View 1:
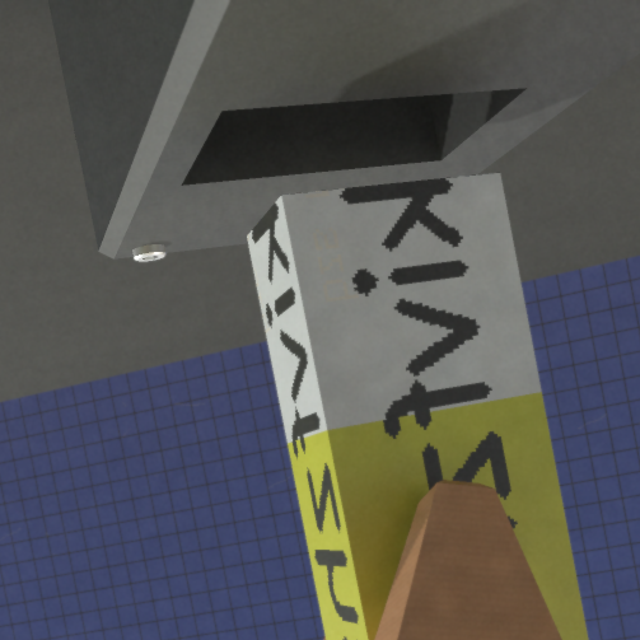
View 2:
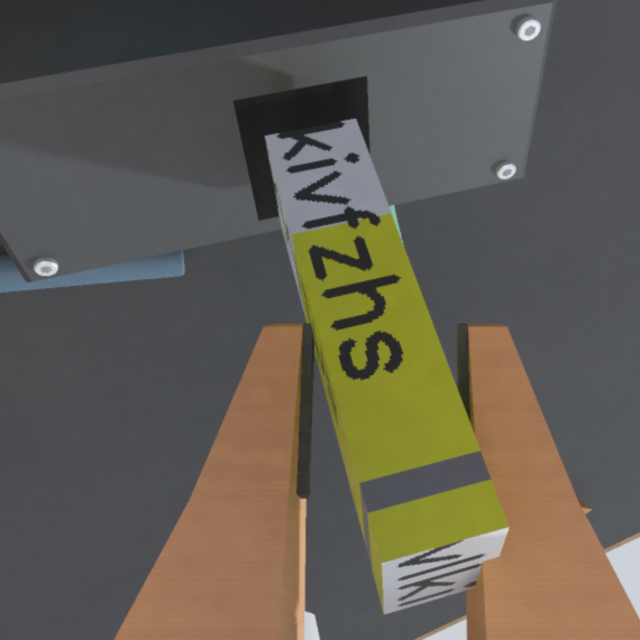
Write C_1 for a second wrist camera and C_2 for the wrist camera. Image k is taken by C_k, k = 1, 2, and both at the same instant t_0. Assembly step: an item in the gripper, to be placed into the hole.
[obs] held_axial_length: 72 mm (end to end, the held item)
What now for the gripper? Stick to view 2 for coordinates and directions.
It's lined up and straight, so guide it straight in.
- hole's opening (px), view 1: [346, 139]
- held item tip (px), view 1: [369, 204]
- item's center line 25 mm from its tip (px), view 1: [417, 449]
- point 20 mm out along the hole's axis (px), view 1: [384, 336]
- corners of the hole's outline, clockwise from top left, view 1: [221, 110], [527, 88], [441, 160], [181, 185]
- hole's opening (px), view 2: [309, 153]
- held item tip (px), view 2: [316, 175]
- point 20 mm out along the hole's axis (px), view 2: [334, 234]
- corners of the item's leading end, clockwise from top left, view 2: [264, 135], [355, 118], [360, 208], [281, 225]
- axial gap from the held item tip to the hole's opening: 0.007 m
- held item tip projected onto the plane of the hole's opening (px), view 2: [308, 149]
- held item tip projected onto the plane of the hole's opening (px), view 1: [357, 137]
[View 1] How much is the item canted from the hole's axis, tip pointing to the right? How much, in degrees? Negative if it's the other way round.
0
